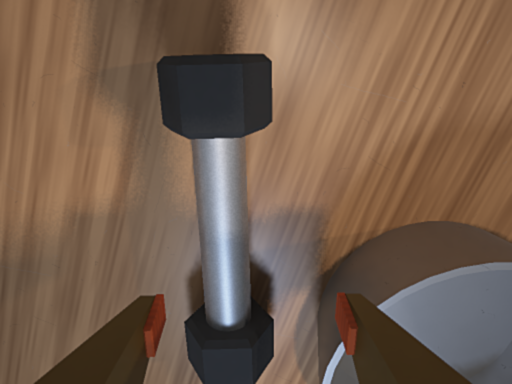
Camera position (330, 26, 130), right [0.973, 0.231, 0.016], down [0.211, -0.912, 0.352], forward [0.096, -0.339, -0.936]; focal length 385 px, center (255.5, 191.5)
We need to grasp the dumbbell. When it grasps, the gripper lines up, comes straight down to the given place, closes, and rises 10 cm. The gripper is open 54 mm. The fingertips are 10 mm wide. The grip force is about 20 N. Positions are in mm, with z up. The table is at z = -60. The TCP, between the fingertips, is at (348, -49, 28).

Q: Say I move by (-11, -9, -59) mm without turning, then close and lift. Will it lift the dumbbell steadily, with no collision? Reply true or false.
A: false

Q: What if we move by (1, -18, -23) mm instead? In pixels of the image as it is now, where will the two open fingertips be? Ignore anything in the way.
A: (171, 306) and (311, 305)

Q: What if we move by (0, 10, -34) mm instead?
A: (186, 232) and (325, 231)

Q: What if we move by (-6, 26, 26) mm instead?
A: (135, 281) and (370, 279)
